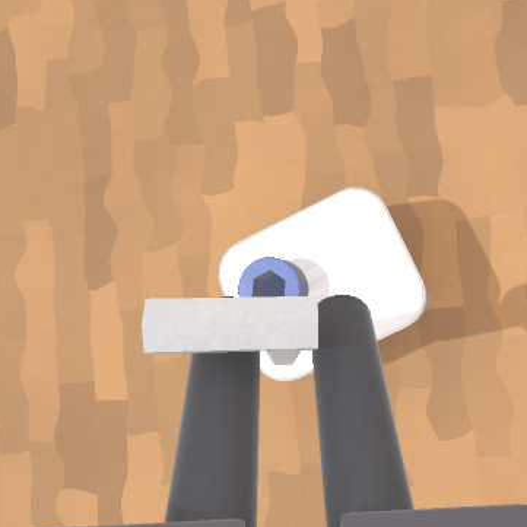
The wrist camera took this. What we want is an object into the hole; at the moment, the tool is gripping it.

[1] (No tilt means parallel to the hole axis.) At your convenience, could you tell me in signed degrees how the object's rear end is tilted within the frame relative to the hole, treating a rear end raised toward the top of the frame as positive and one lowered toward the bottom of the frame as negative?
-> +7°
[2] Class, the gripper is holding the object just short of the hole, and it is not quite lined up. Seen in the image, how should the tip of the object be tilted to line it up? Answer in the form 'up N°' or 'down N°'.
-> up 7°
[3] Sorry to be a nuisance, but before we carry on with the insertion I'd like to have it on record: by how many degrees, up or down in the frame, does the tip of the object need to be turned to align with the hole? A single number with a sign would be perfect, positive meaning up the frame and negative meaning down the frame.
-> +7°
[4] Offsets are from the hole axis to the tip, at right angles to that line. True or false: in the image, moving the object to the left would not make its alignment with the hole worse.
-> True
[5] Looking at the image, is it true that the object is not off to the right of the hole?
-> No
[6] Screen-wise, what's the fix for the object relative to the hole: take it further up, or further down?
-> Take it further up on the screen.
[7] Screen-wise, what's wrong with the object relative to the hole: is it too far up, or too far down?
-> It's too far down on the screen.
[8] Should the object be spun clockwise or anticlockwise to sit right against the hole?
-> anticlockwise
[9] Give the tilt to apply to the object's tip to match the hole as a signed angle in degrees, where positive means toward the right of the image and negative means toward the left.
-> +14°
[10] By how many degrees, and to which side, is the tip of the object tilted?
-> 14° to the left
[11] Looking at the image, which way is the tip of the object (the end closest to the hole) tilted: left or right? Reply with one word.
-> left
